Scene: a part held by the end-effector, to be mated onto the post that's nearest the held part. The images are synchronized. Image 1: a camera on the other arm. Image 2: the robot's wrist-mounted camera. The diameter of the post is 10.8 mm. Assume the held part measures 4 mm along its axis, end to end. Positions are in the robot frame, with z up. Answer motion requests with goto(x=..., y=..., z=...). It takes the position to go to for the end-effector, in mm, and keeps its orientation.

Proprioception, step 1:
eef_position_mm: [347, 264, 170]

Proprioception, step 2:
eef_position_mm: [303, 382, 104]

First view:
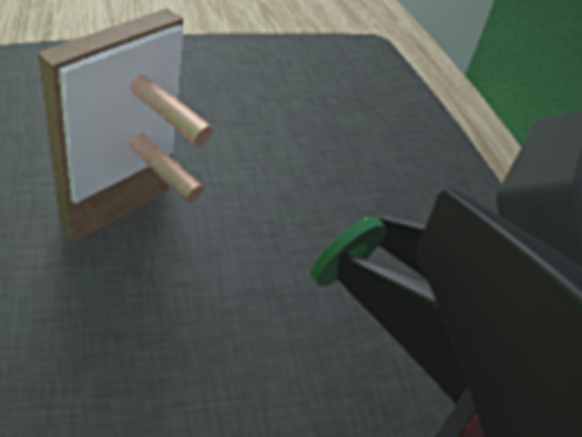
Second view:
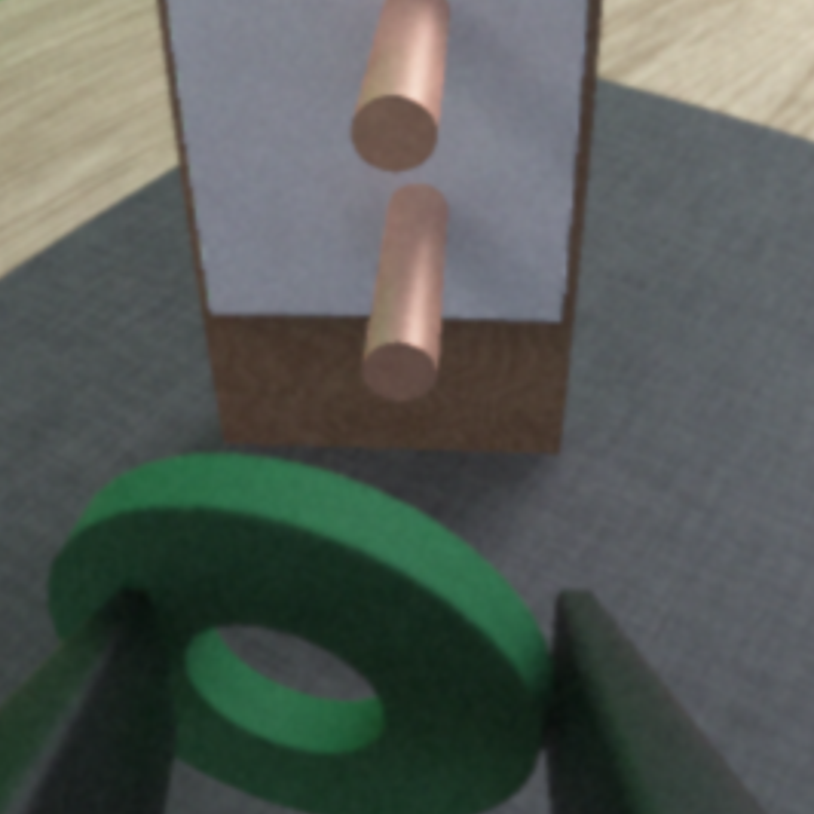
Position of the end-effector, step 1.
[347, 264, 170]
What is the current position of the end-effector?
[303, 382, 104]
